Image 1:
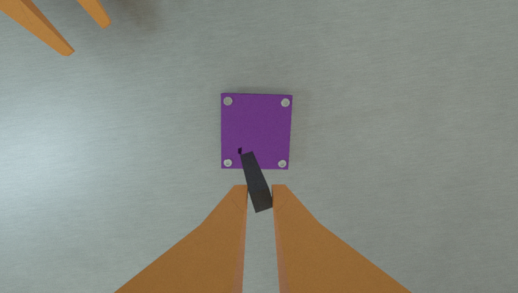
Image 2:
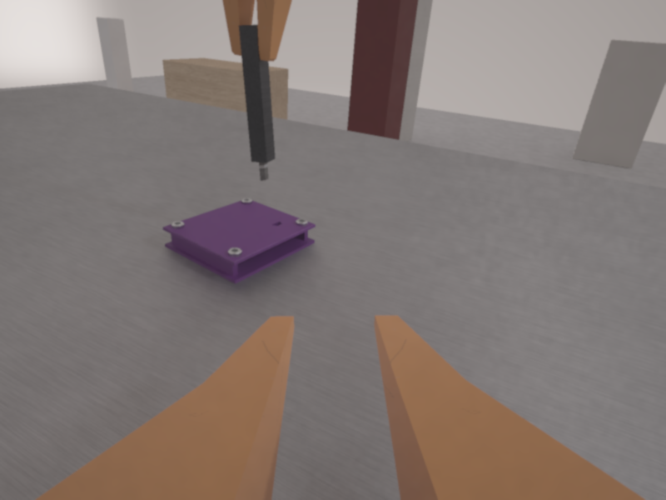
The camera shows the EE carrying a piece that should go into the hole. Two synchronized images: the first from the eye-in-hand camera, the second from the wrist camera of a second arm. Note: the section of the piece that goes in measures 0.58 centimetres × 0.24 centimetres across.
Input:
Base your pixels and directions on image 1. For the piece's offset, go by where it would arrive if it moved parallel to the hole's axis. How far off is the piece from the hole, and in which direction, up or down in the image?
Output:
3.4 mm up
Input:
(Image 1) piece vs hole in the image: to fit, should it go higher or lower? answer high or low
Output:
low
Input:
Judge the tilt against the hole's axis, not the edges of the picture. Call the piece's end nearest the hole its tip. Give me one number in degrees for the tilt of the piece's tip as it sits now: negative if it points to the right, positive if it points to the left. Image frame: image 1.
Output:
+5.7°
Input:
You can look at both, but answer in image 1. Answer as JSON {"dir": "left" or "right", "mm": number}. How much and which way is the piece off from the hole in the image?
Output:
{"dir": "right", "mm": 5.8}
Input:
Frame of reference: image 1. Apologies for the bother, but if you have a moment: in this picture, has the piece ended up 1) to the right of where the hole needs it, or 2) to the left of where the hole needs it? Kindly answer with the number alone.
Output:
1
